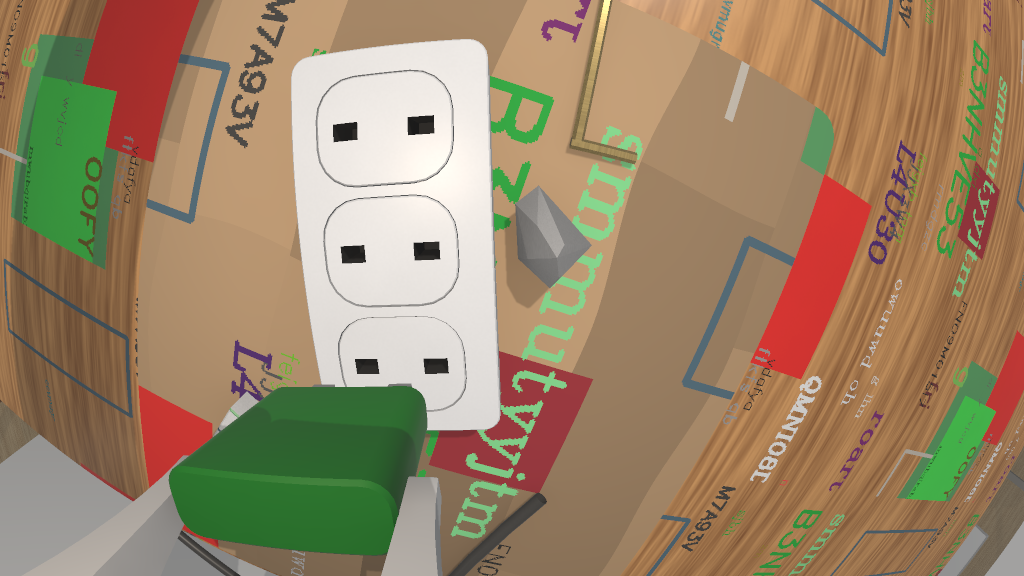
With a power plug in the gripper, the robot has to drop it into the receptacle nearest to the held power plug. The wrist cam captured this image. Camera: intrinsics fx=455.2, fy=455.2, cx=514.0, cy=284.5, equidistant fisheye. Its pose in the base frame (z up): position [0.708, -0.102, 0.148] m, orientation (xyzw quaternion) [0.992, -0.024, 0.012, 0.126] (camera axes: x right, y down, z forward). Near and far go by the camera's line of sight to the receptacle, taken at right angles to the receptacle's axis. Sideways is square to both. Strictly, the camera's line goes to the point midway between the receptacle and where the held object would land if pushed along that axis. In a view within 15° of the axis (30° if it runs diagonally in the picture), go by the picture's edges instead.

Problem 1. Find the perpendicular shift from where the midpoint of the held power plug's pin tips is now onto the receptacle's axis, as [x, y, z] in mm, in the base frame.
[7.7, -0.2, 0.0]
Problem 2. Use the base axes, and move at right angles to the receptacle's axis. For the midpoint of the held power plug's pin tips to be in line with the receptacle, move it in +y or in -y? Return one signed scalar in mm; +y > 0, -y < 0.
0
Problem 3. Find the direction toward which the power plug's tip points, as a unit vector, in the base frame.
[-0.07, -0.16, -0.98]
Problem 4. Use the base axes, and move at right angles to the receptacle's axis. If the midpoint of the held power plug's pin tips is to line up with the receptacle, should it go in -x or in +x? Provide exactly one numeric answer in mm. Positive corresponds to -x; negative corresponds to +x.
-8
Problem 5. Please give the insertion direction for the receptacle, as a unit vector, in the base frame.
[0.00, 0.00, -1.00]
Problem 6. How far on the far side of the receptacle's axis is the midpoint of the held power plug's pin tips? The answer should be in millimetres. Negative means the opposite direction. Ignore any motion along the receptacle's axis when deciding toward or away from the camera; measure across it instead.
4
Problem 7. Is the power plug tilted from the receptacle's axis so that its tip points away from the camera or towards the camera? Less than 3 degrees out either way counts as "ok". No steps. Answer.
Away
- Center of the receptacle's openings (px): x=401, y=366
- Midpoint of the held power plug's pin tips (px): x=362, y=390
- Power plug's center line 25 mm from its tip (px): x=338, y=424
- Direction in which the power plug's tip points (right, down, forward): [-0.09, -0.08, 0.99]
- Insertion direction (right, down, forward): [-0.03, -0.25, 0.97]
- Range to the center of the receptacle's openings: 14.2 cm
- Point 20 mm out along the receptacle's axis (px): x=386, y=397
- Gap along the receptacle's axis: 16 mm
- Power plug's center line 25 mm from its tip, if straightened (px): x=334, y=439
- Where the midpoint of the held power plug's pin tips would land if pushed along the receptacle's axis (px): x=377, y=366
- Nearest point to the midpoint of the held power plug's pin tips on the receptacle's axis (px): x=389, y=391
